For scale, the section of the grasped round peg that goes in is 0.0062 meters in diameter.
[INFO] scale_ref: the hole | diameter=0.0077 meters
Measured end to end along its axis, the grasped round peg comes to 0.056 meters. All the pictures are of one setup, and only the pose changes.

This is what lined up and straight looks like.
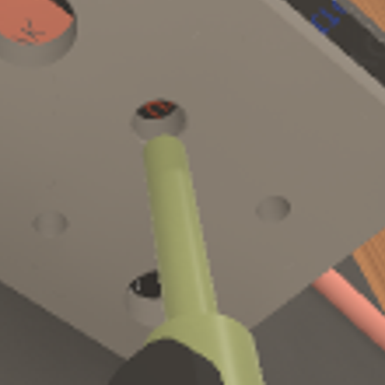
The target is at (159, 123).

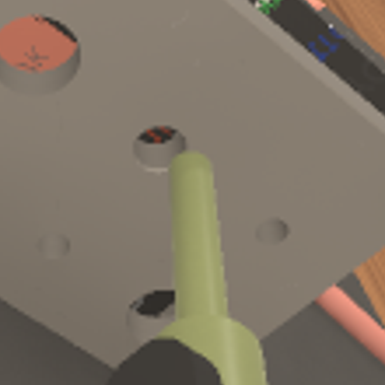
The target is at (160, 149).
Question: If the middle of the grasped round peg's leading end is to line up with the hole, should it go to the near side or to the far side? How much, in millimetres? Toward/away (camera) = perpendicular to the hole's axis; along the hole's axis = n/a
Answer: 1.6 mm to the far side
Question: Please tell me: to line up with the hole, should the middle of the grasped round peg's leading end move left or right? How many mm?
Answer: 3.8 mm left
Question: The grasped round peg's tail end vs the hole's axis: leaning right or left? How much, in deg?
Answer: 4° left

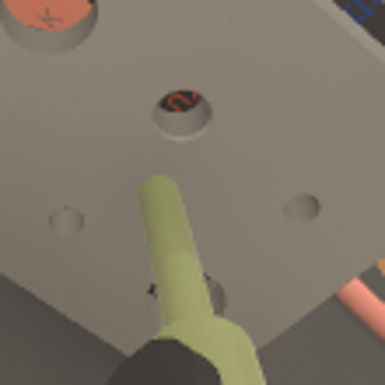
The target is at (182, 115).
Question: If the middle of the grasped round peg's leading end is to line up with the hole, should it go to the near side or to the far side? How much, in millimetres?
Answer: 11.5 mm to the near side
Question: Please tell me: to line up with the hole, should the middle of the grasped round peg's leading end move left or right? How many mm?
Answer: 5.1 mm right
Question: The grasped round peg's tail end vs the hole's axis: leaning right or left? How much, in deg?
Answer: 3° right
